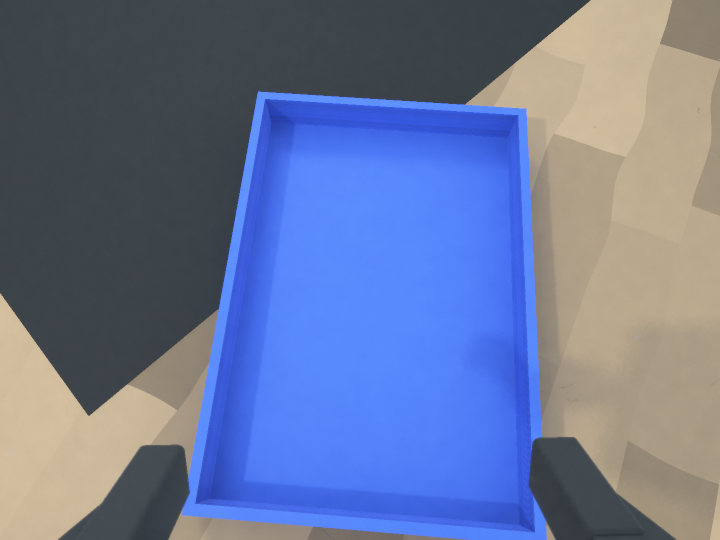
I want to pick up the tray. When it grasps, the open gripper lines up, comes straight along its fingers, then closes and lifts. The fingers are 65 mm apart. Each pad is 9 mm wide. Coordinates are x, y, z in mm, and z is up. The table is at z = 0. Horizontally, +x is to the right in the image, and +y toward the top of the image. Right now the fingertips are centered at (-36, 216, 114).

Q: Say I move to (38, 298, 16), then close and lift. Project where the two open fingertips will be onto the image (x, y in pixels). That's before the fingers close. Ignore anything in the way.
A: (454, 257) and (602, 254)

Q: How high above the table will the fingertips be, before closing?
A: 16 mm

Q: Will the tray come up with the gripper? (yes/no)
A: yes

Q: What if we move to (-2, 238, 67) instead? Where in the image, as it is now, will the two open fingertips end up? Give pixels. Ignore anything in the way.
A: (365, 382) and (585, 378)

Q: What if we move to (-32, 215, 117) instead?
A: (204, 478) and (560, 471)

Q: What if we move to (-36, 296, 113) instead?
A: (227, 119) and (490, 115)

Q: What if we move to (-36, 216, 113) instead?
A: (188, 469) and (528, 462)

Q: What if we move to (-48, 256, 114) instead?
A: (155, 272) and (454, 267)

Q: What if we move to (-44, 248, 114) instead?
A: (166, 306) and (472, 301)

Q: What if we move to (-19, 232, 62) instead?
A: (306, 405) and (522, 401)
